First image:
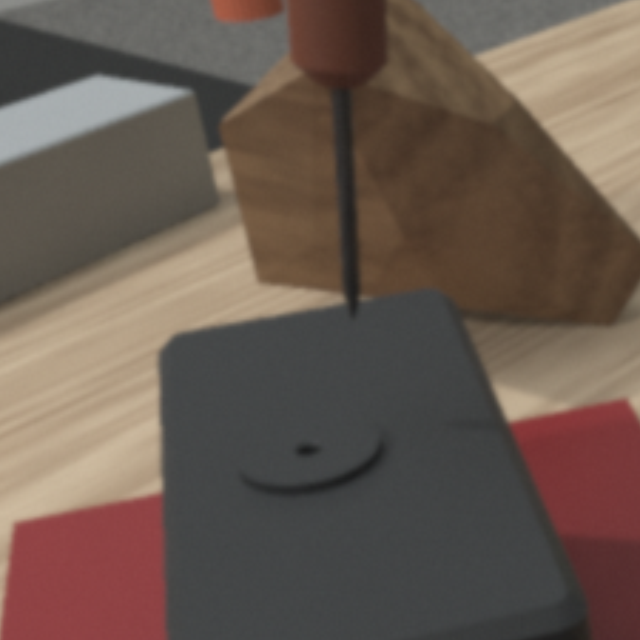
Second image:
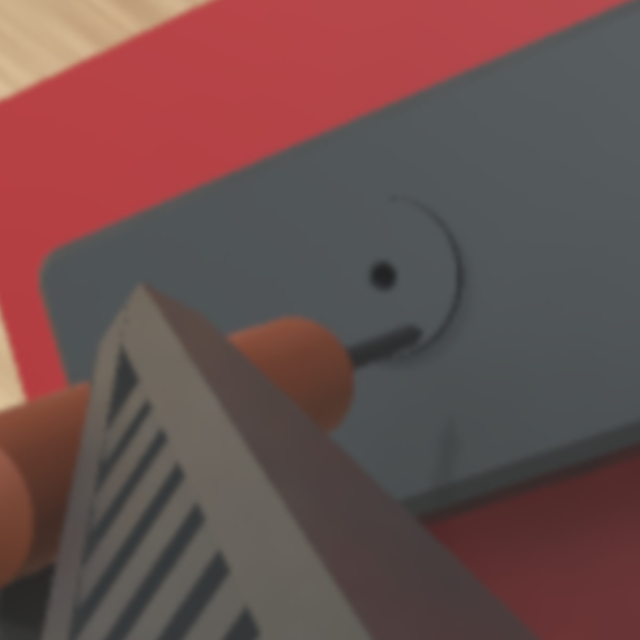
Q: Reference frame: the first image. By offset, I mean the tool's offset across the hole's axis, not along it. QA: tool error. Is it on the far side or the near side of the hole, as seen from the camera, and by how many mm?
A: Far side, 6.3 mm

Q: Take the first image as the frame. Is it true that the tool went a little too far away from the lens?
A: Yes

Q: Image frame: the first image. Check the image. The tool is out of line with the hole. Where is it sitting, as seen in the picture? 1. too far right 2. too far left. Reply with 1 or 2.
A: 1

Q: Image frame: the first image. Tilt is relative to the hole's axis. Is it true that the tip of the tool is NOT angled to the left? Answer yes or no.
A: no
